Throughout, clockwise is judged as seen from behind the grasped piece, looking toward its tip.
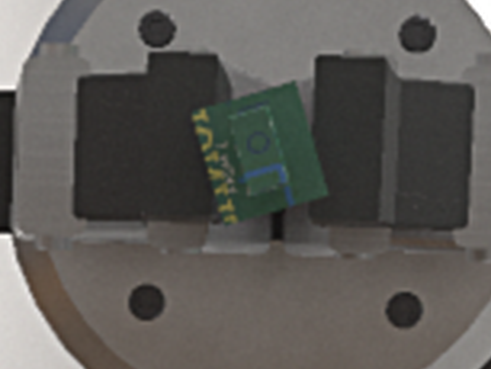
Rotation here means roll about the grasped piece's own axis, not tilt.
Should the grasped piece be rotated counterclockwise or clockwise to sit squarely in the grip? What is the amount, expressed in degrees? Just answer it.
18° counterclockwise
